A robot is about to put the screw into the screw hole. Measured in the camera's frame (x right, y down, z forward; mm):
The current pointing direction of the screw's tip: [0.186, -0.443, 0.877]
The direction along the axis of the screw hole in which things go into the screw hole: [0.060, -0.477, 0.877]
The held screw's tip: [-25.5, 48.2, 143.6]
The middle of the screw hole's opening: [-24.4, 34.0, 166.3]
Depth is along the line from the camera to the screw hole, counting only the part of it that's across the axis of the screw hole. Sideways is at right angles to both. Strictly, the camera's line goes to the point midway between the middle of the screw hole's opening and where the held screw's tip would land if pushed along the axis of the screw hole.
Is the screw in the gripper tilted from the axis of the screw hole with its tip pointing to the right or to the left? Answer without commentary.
Right
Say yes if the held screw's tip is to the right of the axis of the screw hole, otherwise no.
Yes
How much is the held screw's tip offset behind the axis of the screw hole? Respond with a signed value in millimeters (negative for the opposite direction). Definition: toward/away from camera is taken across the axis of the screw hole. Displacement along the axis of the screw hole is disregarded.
2
